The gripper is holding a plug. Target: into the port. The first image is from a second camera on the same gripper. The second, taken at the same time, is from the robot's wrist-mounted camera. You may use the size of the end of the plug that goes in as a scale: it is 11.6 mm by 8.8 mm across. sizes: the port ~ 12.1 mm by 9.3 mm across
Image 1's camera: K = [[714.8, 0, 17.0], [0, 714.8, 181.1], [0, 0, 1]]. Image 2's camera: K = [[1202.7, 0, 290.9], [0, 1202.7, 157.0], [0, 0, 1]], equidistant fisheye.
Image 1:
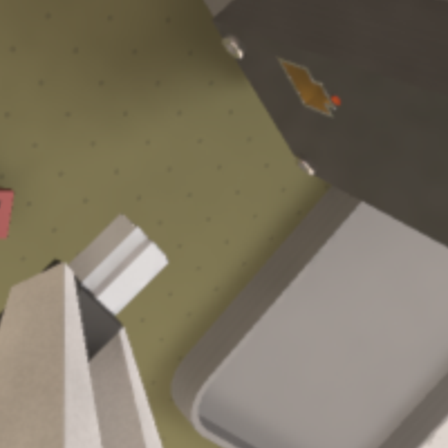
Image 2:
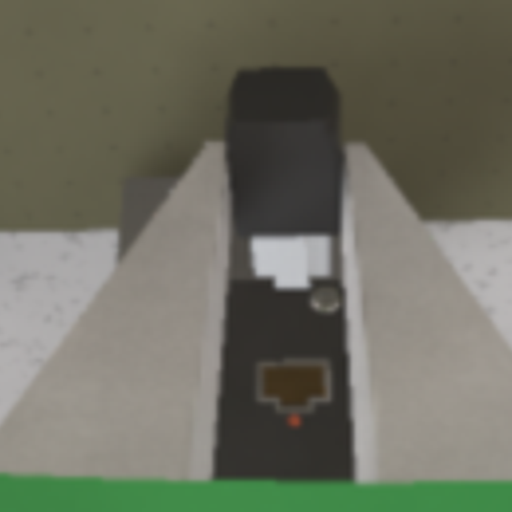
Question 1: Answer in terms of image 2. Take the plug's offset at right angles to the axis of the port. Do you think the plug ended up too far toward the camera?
Yes

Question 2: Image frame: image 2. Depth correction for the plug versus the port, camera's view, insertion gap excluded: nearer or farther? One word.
farther

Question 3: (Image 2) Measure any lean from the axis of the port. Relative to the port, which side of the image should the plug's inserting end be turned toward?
Left

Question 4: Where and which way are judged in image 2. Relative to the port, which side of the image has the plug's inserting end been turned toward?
Right

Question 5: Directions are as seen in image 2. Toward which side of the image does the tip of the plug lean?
Right

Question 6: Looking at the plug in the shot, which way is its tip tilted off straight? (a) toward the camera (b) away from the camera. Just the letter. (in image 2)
b

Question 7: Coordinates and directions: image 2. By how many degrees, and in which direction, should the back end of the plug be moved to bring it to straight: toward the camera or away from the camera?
2°, away from the camera
